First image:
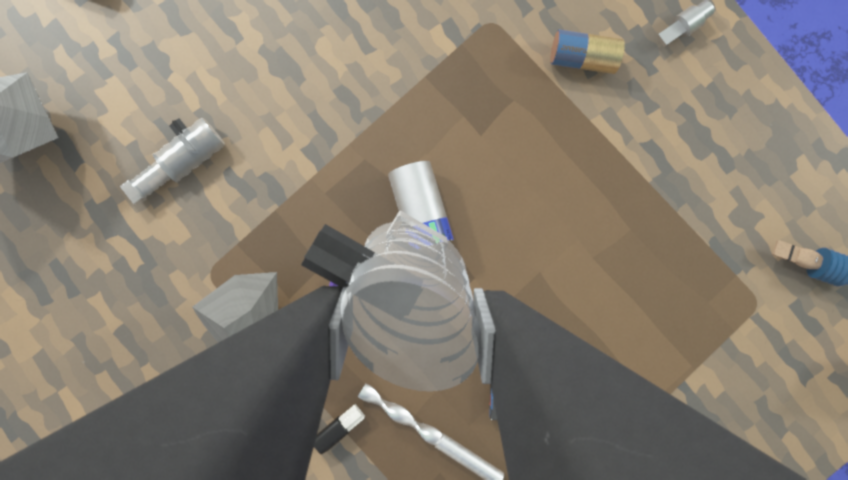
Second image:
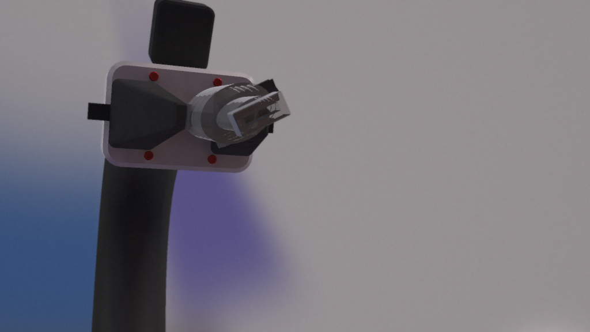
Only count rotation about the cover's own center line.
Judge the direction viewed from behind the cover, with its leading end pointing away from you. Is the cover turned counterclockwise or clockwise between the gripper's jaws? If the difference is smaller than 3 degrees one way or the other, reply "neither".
Clockwise
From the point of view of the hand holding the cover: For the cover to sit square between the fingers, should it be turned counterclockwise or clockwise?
Counterclockwise
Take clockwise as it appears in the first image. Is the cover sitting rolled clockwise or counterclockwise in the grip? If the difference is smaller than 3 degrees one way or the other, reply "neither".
Clockwise
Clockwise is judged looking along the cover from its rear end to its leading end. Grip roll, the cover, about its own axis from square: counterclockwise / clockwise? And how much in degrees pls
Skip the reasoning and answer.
Clockwise, 29 degrees
